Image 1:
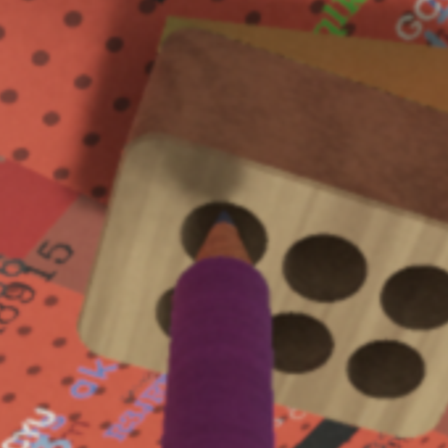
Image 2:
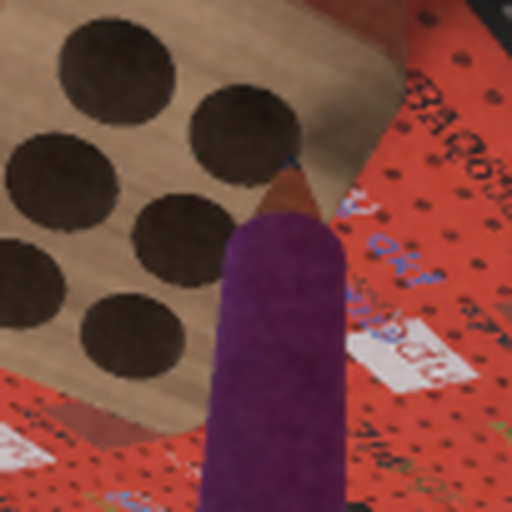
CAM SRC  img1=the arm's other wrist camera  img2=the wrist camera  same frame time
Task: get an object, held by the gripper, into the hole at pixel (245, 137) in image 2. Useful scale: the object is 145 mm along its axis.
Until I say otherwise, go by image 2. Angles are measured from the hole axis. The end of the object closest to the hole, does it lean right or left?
It leans left.

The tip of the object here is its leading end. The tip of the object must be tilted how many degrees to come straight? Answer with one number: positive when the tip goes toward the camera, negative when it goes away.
-6°

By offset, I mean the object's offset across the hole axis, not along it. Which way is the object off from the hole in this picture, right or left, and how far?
Right, 7.2 mm

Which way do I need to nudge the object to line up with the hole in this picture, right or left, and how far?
Left, 7.2 mm

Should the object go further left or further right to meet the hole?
left
